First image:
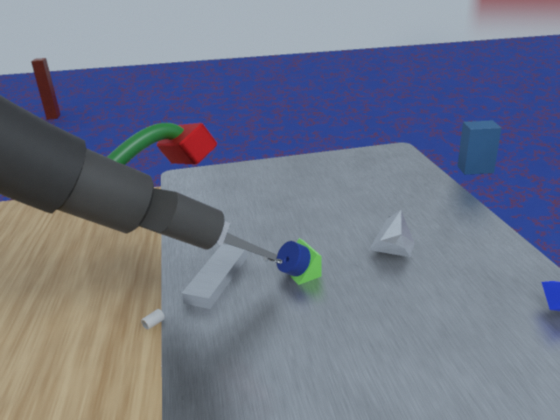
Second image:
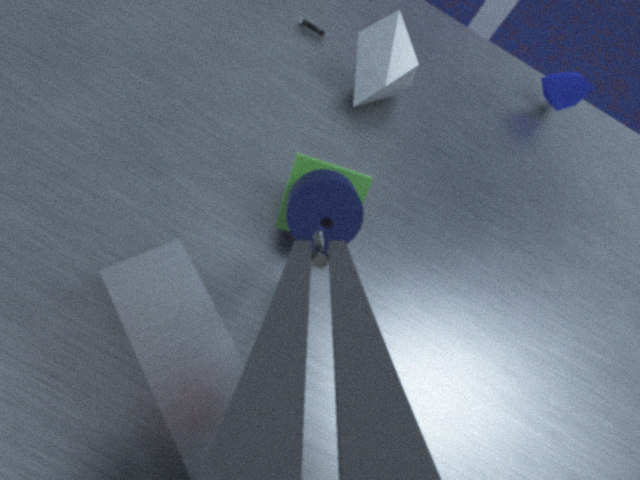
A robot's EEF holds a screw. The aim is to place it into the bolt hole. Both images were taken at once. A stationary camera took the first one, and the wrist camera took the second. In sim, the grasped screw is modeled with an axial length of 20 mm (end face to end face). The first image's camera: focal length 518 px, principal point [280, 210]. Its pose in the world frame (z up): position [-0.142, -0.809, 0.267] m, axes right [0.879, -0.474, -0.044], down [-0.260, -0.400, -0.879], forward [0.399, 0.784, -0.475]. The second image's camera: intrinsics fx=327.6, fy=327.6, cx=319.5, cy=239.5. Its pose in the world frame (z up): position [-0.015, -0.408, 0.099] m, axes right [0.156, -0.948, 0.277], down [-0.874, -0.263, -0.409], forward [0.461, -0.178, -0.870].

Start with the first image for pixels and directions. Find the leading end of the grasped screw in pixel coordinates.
[281, 261]
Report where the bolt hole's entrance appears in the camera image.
[286, 259]
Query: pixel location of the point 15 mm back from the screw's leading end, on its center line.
[269, 258]
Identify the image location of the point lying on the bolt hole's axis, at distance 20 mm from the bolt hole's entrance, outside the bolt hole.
[271, 253]
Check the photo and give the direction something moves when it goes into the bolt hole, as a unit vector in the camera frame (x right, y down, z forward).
[0.72, 0.34, 0.61]
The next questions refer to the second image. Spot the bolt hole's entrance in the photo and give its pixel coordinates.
[326, 224]
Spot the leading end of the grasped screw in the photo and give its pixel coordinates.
[318, 235]
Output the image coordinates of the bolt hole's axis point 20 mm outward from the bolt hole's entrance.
[329, 245]
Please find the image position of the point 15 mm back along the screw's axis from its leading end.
[319, 254]
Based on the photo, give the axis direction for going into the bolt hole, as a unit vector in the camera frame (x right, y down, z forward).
[-0.05, -0.44, 0.90]
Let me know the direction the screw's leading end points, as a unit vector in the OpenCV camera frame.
[-0.04, -0.50, 0.87]
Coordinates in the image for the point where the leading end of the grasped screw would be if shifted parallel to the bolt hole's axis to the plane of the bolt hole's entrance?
[318, 232]
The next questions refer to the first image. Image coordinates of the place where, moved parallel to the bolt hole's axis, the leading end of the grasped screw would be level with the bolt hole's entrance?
[283, 262]
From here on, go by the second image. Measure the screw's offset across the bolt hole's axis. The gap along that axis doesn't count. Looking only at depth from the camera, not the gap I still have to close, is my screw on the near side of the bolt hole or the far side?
It's on the far side.
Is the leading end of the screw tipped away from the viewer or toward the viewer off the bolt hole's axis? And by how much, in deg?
toward, 4 degrees
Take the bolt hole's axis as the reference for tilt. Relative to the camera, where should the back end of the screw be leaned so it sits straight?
Toward the camera
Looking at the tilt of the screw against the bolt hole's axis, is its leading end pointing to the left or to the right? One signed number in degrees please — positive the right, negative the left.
1
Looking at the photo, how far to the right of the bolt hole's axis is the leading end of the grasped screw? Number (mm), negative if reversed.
-3.9
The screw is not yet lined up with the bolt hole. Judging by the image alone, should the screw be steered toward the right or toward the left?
Toward the right
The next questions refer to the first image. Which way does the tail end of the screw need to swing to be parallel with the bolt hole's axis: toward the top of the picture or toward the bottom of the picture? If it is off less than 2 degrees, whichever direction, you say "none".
up
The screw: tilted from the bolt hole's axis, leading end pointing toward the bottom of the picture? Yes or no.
no
